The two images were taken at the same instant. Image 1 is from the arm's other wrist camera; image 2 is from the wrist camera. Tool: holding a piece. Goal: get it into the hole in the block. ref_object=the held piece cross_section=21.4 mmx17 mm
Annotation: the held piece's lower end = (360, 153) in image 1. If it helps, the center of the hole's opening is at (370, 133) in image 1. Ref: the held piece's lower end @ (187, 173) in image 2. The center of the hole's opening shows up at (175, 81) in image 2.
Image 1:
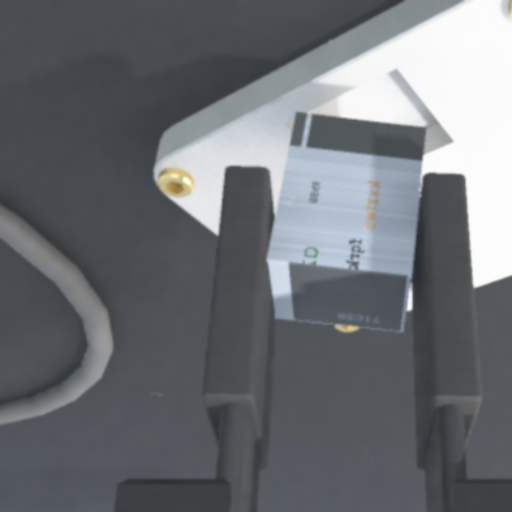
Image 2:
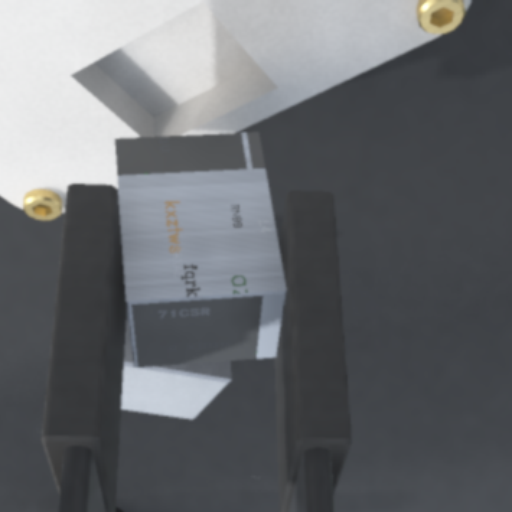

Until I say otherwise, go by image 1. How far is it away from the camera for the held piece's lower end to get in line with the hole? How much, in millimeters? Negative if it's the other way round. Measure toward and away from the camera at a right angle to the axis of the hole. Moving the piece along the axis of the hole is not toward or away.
7

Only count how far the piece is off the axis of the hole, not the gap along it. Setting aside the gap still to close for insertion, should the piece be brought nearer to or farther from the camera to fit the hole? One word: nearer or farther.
farther

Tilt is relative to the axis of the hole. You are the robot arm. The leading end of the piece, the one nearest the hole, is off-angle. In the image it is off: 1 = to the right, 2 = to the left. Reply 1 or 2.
1

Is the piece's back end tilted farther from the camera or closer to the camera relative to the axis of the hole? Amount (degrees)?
Farther, 4°

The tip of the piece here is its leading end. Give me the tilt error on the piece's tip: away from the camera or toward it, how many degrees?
Toward the camera, 4°

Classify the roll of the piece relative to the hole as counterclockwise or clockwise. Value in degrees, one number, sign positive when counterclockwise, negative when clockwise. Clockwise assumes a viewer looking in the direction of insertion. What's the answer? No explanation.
-36

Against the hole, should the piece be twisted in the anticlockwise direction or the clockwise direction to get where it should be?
anticlockwise
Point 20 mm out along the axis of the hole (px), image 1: (367, 215)
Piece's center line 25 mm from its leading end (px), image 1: (343, 274)
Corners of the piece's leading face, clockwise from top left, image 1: (296, 110), (426, 125), (418, 191), (300, 177)
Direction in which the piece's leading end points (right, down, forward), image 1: [0.08, -0.88, 0.47]
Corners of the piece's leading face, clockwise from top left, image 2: (114, 137), (258, 130), (252, 205), (122, 213)
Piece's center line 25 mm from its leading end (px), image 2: (203, 304)
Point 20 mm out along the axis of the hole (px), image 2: (177, 185)
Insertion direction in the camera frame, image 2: [-0.06, -0.90, 0.44]
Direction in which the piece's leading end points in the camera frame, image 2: [-0.14, -0.87, 0.48]
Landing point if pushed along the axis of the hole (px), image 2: (186, 113)
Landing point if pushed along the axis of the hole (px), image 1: (363, 103)

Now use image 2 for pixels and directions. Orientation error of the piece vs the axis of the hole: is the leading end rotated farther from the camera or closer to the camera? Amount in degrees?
Farther, 4°

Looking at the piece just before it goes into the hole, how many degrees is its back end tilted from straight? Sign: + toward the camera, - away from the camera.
+4°
